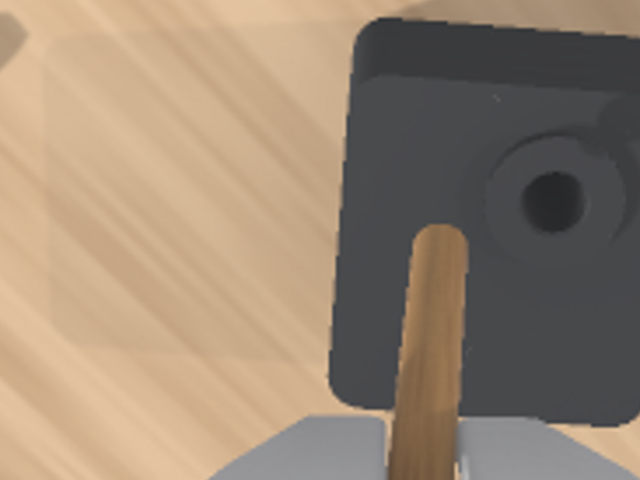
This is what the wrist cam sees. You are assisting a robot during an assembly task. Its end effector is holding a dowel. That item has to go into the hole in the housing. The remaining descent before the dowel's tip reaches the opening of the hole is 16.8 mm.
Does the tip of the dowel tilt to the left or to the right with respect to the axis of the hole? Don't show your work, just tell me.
Right

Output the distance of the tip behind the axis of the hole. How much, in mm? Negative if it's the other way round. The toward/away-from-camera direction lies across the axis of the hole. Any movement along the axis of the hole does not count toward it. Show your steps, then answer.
Tip at (440,247), hole at (554,204)
Gap along the axis ≈ 16.8 mm
Pushed straight in, it lands at (436,190)
Its miss has a component of 34.5 px toward the viewer
Scale that way ≈ 7.66 px/mm
Offset = 34.5 / 7.66 = 4.5 mm
Final answer: -4.5

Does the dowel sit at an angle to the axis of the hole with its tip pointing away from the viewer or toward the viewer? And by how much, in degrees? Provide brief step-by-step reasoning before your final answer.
If it were straight, the dowel would be seen about 24° from end-on
It's seen about 30° from end-on
Its back end leans 30 - 24 = 6° away from the viewer, so its tip points toward the viewer
Final answer: 6° toward
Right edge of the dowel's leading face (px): (467,243)
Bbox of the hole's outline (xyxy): [522, 173, 587, 233]
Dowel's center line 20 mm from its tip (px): (431,349)
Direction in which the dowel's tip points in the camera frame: [0.10, -0.57, 0.81]
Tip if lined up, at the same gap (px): (570,262)
